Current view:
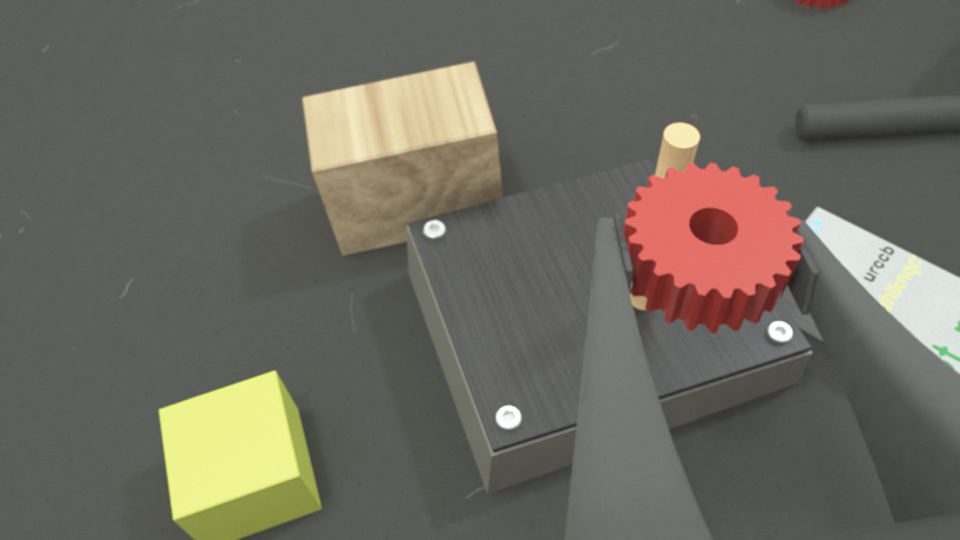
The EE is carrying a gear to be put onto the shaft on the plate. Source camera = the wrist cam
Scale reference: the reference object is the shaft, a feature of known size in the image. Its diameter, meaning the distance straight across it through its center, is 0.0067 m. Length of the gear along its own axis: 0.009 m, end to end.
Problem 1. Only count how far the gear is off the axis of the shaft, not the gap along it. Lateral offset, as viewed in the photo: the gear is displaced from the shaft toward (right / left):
Right

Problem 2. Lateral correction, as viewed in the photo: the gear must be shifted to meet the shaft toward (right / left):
Left

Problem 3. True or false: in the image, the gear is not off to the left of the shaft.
True

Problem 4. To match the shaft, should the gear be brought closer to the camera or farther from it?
Farther
